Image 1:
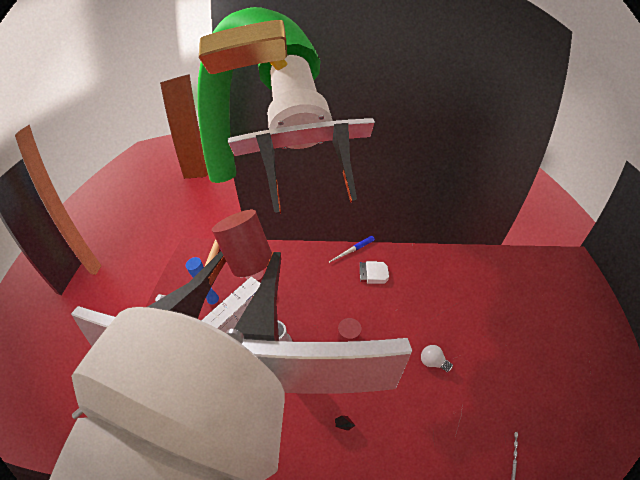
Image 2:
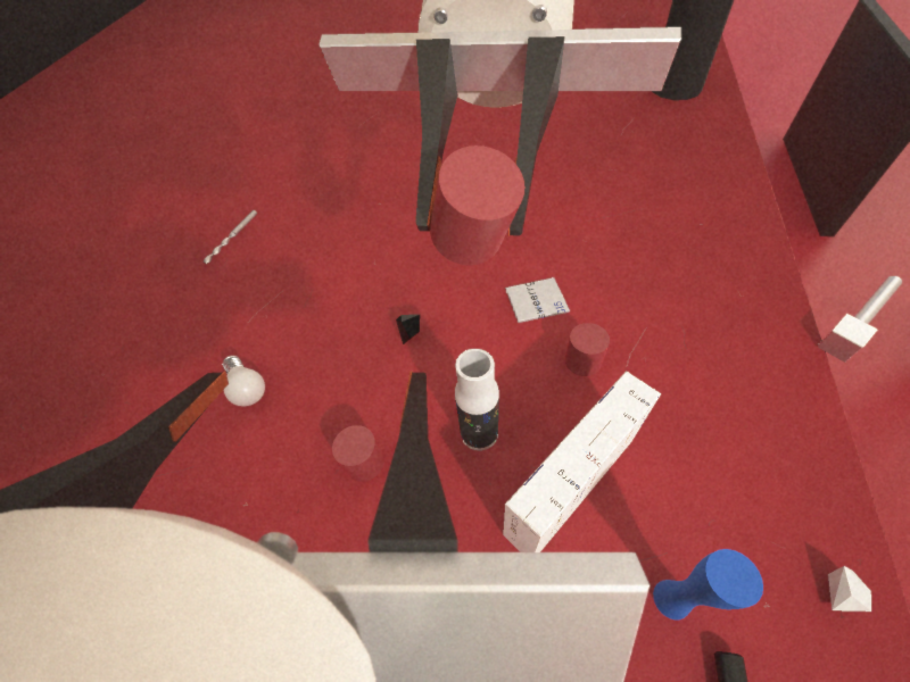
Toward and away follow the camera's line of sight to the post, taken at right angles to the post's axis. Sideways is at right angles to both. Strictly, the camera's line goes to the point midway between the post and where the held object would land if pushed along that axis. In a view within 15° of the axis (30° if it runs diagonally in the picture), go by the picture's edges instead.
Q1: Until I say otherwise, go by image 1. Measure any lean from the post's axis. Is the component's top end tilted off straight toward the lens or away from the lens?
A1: Away from the lens, 21 degrees.
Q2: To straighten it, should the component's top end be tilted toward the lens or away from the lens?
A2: Toward the lens, 21 degrees.
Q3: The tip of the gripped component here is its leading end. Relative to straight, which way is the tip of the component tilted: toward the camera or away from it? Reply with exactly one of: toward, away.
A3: toward
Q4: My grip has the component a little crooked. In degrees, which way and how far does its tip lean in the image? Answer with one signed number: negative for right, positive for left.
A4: -8°
